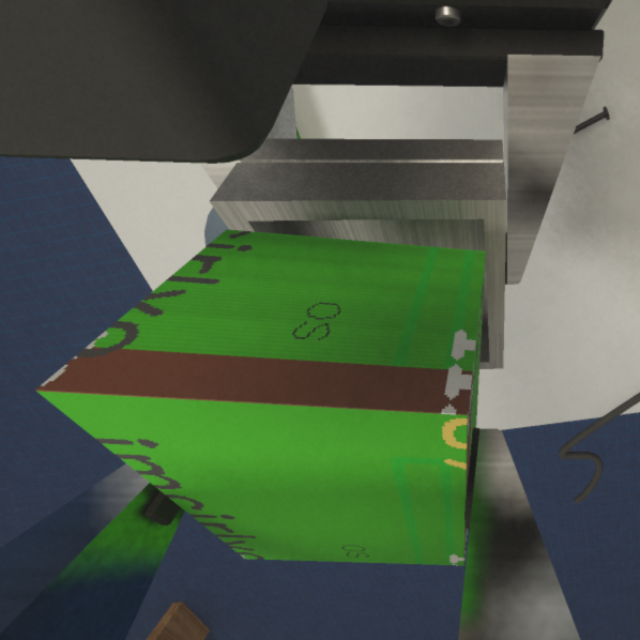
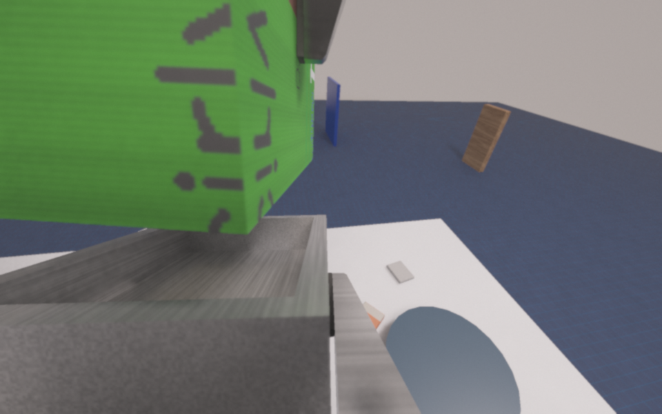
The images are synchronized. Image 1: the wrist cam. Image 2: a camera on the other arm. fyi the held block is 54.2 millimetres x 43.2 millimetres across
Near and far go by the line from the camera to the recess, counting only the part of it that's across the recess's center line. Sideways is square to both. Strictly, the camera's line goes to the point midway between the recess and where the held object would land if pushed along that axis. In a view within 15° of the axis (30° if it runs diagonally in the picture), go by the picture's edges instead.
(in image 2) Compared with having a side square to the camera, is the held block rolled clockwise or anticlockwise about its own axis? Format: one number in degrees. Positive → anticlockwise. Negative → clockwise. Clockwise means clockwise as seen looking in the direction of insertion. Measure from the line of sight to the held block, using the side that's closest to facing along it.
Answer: -32

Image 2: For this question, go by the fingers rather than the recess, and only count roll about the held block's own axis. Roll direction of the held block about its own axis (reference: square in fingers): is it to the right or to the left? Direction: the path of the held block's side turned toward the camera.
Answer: left

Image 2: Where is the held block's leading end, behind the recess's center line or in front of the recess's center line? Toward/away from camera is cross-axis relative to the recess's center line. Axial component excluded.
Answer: in front

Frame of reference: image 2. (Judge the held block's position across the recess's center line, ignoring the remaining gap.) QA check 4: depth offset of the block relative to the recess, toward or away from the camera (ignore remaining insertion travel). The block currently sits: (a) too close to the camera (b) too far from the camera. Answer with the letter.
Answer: a

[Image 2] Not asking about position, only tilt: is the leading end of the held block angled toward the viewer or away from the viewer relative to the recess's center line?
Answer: away

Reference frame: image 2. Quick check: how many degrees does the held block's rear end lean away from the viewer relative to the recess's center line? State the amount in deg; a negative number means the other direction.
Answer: -12

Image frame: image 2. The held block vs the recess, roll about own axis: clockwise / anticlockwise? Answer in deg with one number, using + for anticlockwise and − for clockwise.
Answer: -4

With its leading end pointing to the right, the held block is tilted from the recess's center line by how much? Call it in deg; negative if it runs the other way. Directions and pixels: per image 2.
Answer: 2

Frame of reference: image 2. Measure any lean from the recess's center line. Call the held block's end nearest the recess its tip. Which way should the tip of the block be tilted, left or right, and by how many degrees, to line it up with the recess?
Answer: Left, 2 degrees

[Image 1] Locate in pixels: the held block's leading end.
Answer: (381, 349)

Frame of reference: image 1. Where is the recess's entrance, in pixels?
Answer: (398, 309)

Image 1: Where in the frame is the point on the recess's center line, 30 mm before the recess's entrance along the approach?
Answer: (380, 419)

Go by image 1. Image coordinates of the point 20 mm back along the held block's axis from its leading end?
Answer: (351, 430)

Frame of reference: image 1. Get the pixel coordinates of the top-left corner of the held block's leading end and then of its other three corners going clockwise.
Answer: (226, 229), (485, 251), (476, 423), (312, 414)

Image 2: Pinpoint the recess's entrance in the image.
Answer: (215, 240)

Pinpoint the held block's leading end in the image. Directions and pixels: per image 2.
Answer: (194, 171)

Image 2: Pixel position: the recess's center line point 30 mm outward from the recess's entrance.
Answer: (204, 113)

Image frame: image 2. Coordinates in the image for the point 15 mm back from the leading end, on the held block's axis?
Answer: (183, 93)

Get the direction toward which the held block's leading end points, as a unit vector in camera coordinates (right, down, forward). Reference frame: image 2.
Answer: [-0.05, 0.94, 0.33]

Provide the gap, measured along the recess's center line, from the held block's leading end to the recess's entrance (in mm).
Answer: 16.8

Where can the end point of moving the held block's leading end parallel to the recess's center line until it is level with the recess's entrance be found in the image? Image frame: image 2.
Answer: (202, 249)

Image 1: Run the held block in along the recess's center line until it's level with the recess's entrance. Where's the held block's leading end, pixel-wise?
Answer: (392, 291)

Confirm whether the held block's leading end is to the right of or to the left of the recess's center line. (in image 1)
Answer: left
